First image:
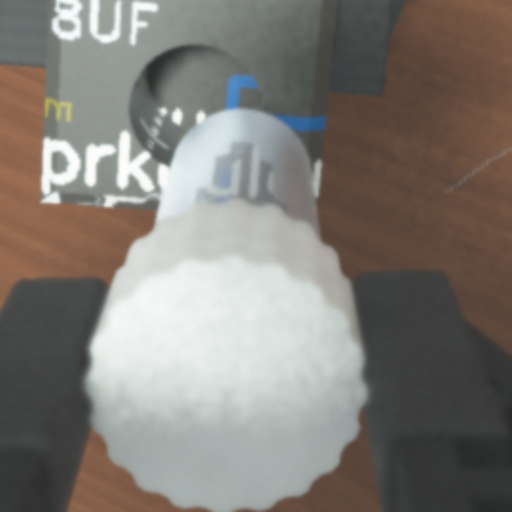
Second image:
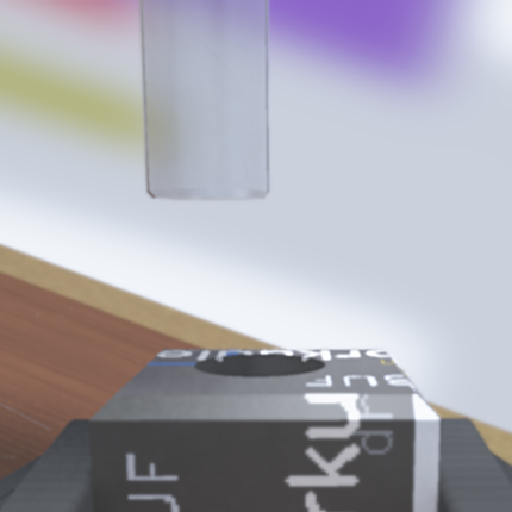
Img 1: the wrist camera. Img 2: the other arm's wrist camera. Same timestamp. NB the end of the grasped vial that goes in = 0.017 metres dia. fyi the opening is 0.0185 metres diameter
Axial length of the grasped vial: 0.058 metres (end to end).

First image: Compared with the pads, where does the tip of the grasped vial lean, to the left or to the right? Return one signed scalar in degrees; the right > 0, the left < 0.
0
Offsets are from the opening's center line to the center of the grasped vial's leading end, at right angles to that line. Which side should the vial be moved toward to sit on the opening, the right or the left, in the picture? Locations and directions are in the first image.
left
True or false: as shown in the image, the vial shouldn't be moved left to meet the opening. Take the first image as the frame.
False
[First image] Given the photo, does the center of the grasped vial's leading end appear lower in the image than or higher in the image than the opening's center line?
Lower
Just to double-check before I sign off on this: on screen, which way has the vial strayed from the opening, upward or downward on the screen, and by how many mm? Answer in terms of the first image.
Downward, 2.9 mm
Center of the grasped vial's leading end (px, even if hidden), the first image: (241, 175)
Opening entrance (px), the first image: (195, 110)
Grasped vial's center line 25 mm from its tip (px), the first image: (236, 243)
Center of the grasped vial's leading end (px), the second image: (208, 199)
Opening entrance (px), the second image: (260, 364)
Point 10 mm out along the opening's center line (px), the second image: (259, 293)
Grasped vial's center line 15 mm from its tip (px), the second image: (206, 85)
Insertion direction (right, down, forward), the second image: [0.00, 0.99, 0.17]
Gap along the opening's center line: 22.9 mm
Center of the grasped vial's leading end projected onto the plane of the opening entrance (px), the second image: (212, 361)
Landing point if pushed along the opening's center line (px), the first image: (244, 130)
